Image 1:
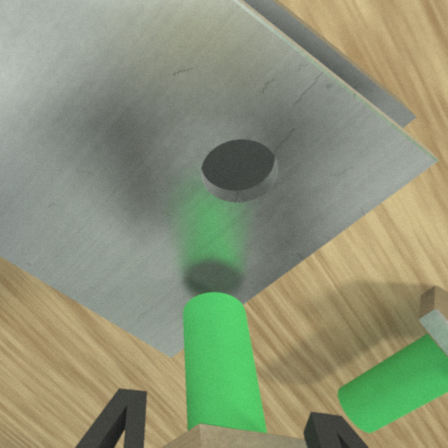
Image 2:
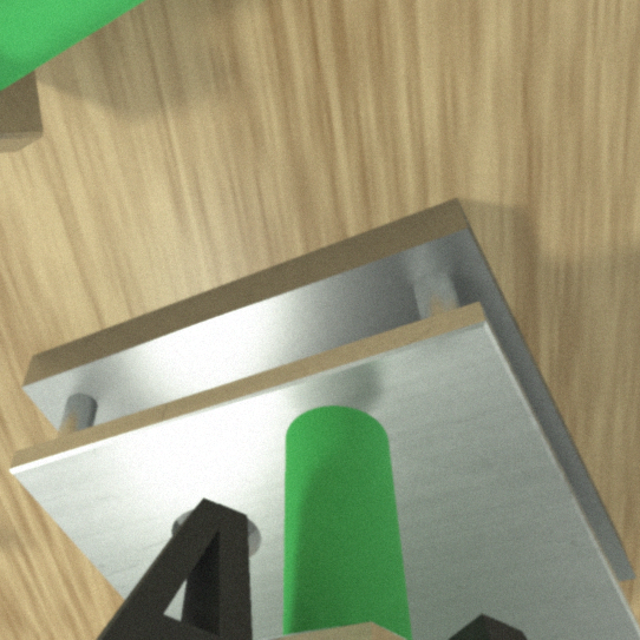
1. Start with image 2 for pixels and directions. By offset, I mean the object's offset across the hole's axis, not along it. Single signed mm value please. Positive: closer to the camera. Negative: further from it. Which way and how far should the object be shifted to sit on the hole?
-26
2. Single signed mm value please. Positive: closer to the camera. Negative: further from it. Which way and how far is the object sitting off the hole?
26
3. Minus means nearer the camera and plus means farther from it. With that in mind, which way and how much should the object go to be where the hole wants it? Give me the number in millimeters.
+26 mm
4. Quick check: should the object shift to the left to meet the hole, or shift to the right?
It should shift to the left.
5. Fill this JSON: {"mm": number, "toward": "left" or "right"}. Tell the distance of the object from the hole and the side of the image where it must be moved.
{"mm": 15, "toward": "left"}
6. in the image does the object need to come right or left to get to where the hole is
left
